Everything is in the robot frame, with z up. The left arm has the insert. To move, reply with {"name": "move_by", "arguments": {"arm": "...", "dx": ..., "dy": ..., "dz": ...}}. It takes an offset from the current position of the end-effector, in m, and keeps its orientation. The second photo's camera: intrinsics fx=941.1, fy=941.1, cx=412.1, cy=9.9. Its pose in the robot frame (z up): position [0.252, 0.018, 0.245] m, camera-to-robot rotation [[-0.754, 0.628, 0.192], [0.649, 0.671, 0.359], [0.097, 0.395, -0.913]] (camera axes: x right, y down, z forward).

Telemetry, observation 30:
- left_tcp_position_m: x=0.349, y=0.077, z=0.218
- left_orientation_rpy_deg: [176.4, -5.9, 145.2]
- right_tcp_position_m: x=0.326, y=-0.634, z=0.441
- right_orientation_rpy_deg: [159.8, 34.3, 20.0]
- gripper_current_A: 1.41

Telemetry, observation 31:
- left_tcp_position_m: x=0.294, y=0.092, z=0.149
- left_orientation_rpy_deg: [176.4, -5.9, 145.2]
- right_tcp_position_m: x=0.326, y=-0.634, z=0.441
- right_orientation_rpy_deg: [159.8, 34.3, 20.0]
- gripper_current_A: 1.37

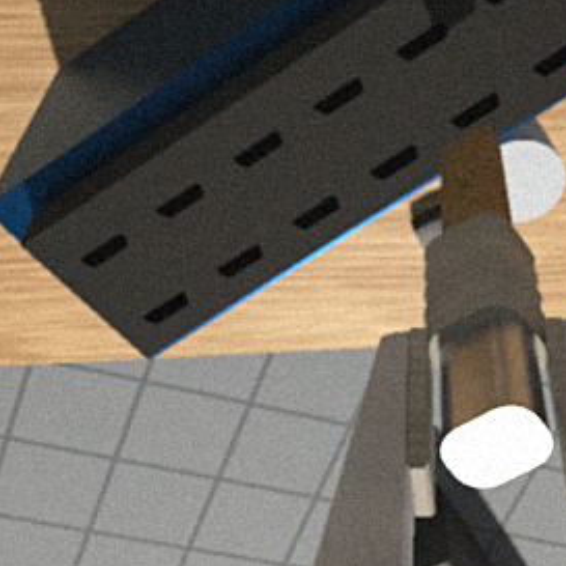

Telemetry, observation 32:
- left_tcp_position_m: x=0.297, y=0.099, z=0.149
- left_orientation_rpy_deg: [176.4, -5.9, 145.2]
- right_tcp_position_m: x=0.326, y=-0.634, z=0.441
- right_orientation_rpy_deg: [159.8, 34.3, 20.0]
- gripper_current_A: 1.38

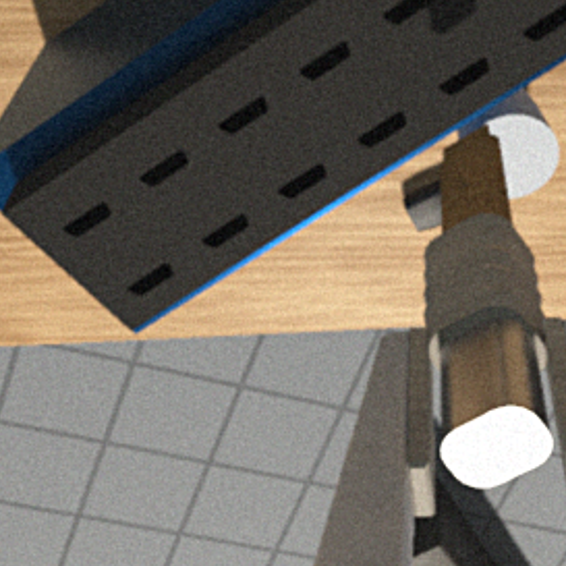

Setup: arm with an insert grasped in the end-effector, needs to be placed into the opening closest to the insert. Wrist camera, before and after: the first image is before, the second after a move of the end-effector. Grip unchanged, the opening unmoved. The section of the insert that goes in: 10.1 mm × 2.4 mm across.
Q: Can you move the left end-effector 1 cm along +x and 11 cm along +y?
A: {"name": "move_by", "arguments": {"arm": "left", "dx": 0.010, "dy": 0.110, "dz": 0.000}}
